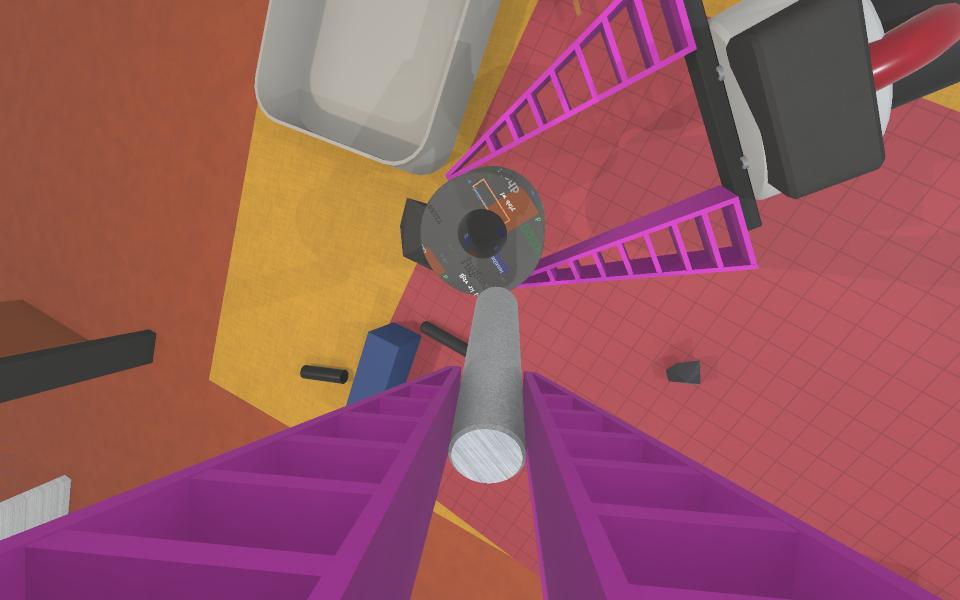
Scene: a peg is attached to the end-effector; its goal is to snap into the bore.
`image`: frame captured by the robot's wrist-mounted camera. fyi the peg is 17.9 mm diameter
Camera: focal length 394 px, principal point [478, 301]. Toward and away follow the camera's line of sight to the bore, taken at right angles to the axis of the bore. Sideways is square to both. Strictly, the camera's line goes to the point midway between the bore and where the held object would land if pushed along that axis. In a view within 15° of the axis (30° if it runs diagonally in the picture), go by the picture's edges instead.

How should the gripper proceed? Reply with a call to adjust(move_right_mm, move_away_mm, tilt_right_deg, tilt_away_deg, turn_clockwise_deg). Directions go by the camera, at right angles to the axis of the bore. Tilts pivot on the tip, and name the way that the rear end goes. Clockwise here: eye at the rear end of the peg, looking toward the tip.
adjust(-18.2, -20.9, -5, 1, 0)
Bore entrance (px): [482, 234]
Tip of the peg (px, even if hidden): [496, 305]
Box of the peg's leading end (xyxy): [477, 287, 515, 322]
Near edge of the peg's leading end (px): [504, 289]
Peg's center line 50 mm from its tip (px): [492, 371]
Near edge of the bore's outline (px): [491, 211]
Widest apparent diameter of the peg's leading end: 38 px
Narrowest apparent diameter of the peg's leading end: 35 px
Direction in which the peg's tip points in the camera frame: [0.07, -0.40, 0.92]
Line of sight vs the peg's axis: 24 deg
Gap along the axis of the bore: 18.6 mm
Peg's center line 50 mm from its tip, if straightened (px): [477, 368]
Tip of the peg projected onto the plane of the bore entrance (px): [501, 289]
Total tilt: 5 deg
